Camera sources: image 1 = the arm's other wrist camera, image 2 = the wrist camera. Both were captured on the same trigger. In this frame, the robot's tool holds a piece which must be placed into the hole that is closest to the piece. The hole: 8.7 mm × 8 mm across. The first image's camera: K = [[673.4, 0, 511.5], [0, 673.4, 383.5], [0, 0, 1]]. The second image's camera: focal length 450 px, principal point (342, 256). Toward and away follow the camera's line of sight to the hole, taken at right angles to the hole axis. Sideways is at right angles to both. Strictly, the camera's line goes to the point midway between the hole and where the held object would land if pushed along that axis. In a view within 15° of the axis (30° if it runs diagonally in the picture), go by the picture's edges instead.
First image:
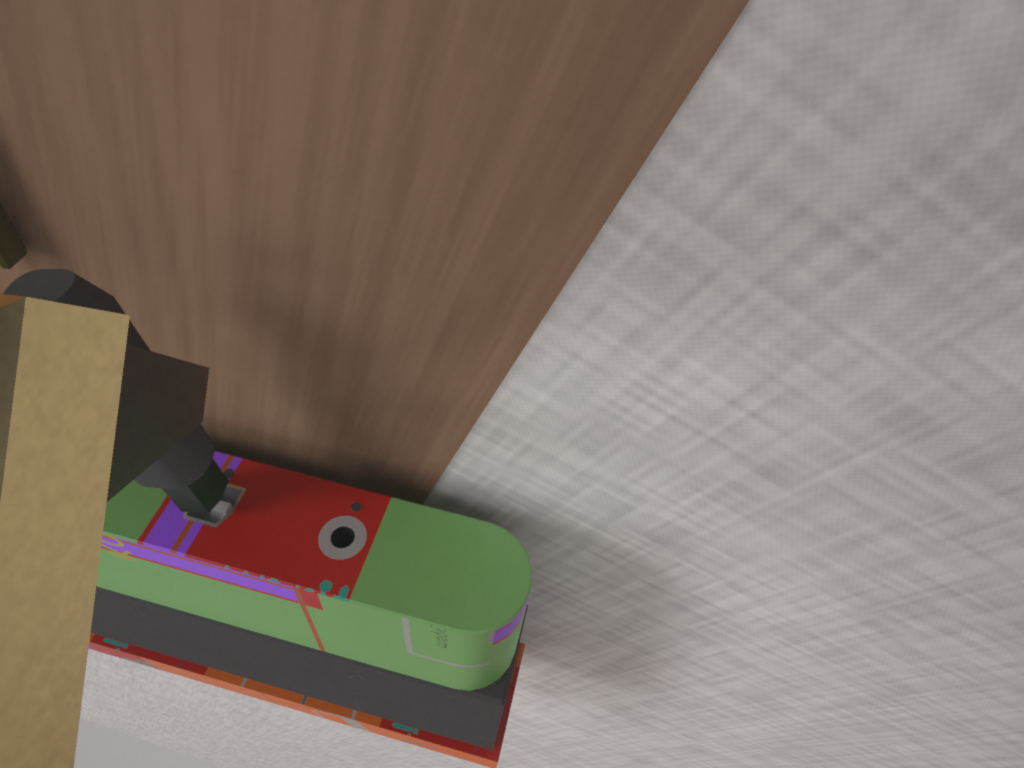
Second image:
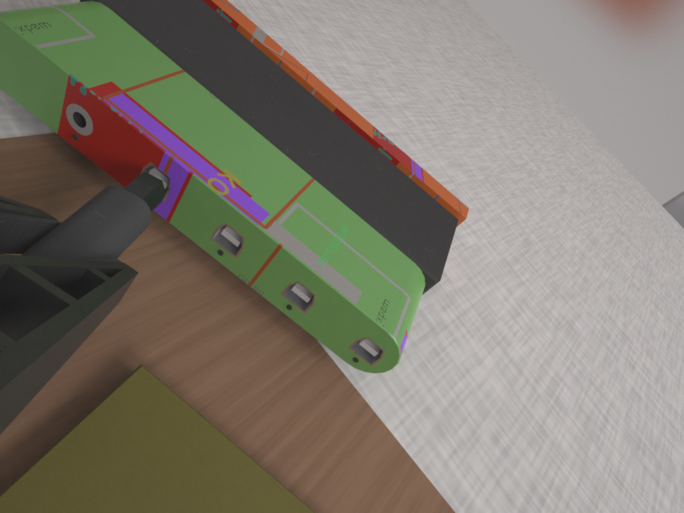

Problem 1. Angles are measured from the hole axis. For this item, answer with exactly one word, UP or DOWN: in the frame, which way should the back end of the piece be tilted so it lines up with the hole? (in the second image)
UP
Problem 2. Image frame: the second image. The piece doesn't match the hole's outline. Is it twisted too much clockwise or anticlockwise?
anticlockwise
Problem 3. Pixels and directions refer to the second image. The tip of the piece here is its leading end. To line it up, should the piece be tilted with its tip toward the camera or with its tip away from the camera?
Tilt it 4° with its tip toward the camera.
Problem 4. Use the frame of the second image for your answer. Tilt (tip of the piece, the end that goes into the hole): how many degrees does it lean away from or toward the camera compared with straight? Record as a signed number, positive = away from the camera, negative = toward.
4°
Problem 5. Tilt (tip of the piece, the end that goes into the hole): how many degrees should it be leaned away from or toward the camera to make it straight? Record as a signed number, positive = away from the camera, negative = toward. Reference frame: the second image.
-4°
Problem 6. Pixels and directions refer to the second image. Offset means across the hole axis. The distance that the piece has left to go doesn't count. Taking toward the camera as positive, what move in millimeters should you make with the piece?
-1 mm
